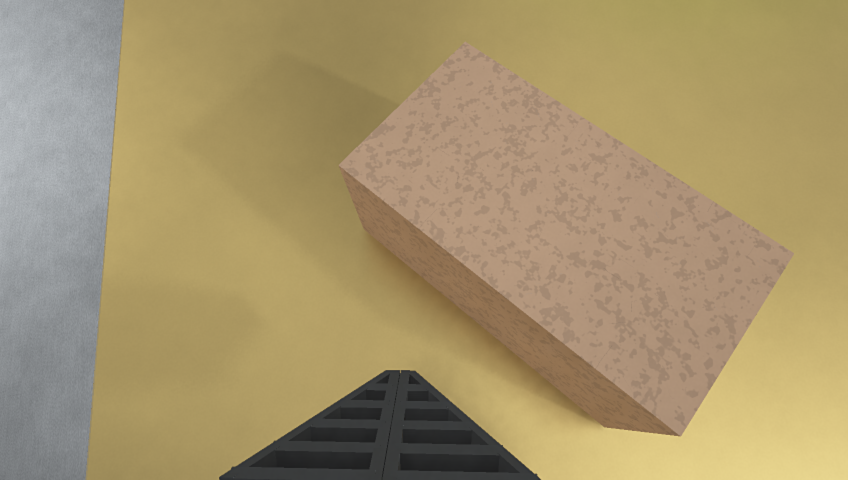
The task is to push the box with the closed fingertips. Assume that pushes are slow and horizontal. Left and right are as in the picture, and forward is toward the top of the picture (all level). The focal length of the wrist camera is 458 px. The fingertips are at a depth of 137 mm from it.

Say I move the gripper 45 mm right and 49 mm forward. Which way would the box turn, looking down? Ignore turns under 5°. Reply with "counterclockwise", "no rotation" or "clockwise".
no rotation
